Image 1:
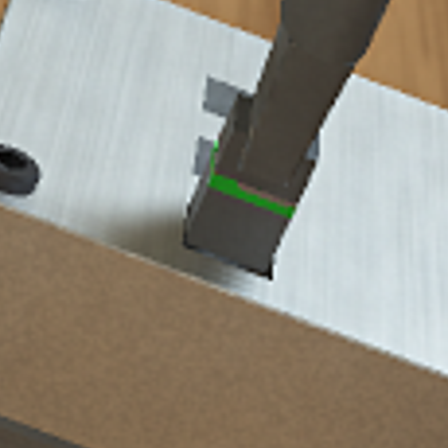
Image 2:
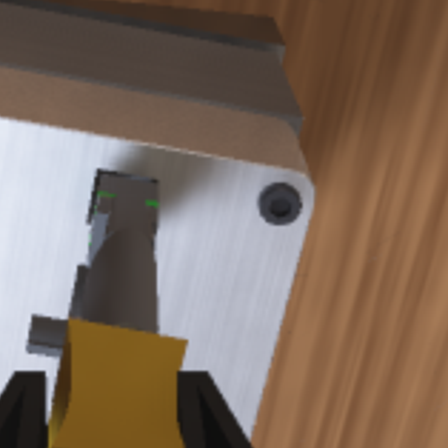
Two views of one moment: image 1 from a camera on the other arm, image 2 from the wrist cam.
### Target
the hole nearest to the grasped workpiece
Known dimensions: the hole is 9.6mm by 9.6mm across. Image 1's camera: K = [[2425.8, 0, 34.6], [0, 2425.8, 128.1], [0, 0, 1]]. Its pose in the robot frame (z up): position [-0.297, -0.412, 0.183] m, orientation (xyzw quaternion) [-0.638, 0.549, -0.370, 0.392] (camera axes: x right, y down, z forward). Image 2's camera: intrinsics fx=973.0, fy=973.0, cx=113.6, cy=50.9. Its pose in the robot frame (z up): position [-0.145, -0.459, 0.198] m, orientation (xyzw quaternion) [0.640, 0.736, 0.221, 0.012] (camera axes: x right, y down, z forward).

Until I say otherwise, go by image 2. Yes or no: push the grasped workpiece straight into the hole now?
Yes. It's lined up and straight, so guide it straight in.
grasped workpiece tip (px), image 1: (226, 238)
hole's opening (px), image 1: (229, 241)
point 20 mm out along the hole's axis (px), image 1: (306, 73)
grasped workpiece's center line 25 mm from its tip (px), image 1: (323, 26)
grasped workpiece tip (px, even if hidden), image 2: (124, 203)
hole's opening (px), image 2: (121, 202)
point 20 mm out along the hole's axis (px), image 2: (117, 268)
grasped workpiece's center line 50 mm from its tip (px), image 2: (113, 415)
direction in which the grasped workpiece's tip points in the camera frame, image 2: [0.03, -0.30, 0.95]
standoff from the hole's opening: 0.0 cm
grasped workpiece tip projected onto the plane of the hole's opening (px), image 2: (124, 202)
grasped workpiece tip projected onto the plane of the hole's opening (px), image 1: (225, 240)
